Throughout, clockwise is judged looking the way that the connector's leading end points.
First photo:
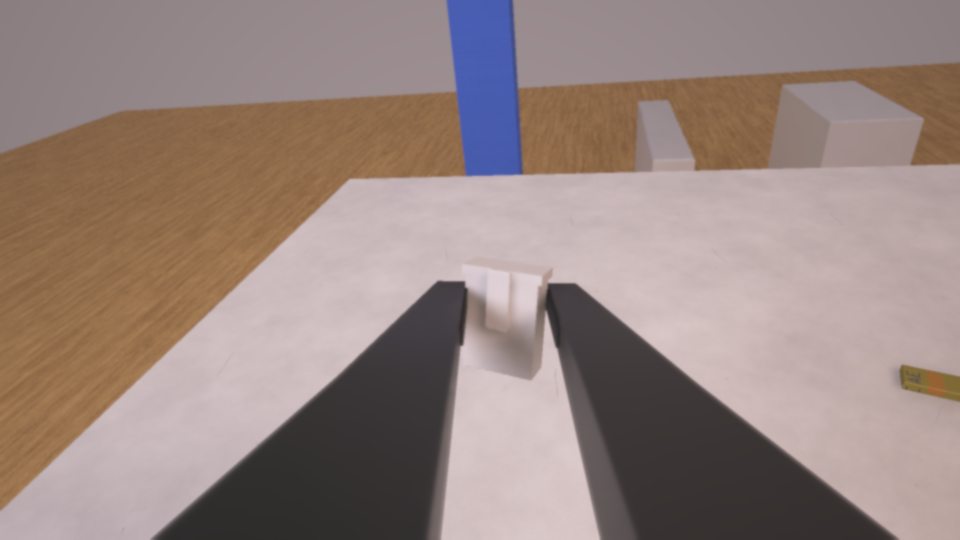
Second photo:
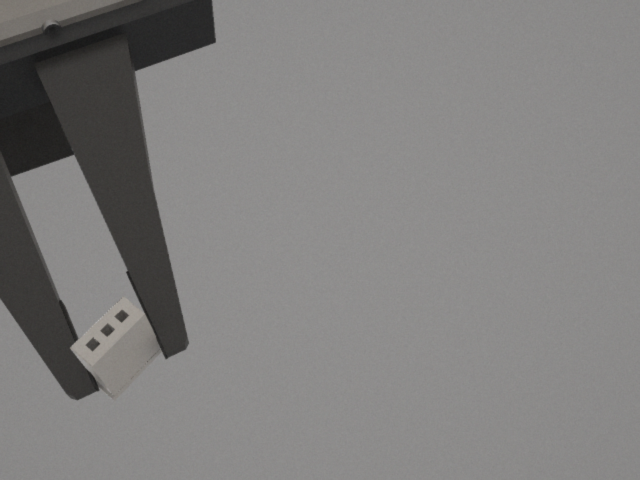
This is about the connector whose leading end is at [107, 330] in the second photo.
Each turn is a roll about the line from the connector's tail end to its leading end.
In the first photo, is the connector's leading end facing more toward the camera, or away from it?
away
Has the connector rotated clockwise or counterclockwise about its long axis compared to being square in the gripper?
clockwise
